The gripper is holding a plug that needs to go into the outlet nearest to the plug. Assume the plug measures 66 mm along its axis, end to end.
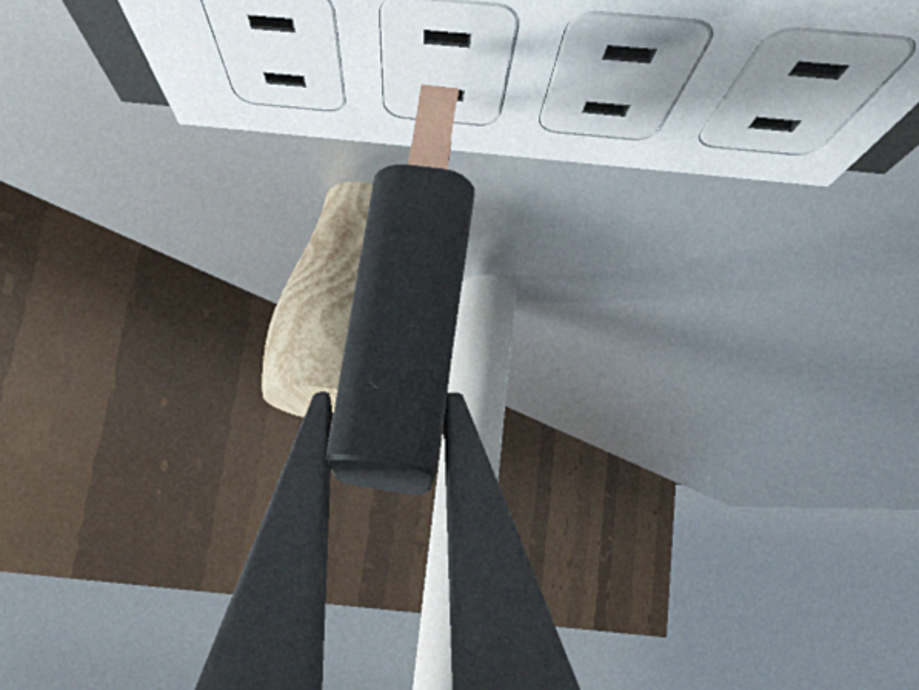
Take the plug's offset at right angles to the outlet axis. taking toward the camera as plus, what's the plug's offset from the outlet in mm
-2.7 mm
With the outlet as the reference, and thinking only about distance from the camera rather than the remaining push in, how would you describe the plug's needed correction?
Closer to the camera
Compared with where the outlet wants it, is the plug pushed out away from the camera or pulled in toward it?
Pushed out
